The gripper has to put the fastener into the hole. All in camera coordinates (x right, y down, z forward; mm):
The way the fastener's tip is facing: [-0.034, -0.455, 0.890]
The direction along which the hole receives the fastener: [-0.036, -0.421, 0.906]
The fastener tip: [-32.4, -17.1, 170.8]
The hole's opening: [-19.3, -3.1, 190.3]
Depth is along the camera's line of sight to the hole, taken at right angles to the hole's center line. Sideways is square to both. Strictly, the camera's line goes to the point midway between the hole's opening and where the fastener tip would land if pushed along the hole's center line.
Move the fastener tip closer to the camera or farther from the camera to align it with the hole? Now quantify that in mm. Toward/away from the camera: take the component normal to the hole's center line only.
farther, 16.3 mm
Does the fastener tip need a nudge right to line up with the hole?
yes
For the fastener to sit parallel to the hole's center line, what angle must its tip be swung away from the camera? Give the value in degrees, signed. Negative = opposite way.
2
